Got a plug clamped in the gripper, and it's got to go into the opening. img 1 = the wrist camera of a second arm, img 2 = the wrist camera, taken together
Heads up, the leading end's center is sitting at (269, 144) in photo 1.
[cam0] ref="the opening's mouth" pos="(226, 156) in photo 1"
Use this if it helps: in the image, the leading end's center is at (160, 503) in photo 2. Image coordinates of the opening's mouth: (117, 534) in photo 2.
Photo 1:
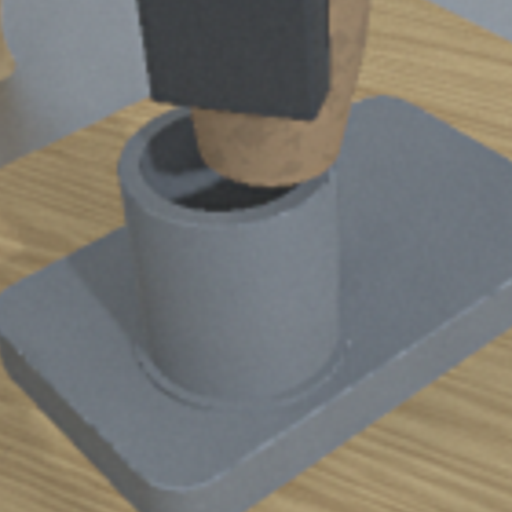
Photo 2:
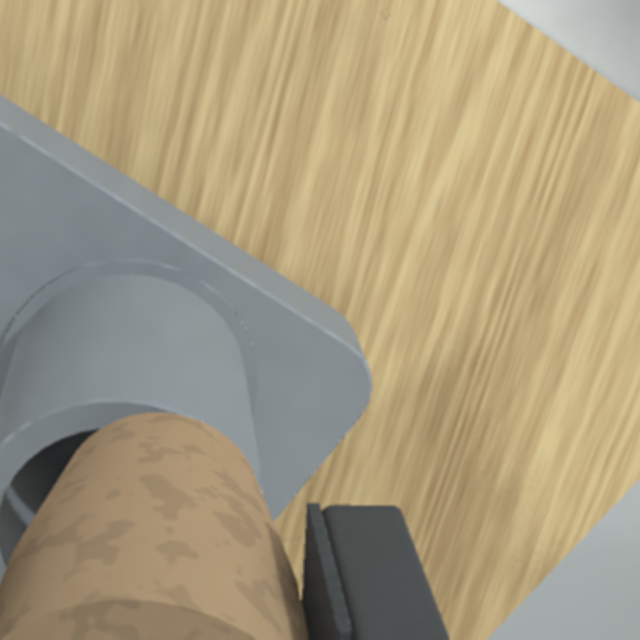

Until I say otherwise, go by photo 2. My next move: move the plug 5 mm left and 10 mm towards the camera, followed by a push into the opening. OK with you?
Not yet. That move goes the wrong way. Swing the plug's rear end 3 degrees right and 2 degrees away from the camera, pivoting on its leading end. Move the plug 5 mm left and 10 mm away from the camera. Then push it straight in.
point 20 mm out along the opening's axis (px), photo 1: (217, 52)
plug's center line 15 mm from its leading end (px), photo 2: (153, 583)
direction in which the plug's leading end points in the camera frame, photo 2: [0.07, -0.28, 0.96]
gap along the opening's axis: 8 mm
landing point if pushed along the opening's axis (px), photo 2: (160, 466)
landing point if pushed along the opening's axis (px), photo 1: (272, 183)
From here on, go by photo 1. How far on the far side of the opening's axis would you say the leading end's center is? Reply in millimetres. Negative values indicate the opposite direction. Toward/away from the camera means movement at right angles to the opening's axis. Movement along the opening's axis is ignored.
-8
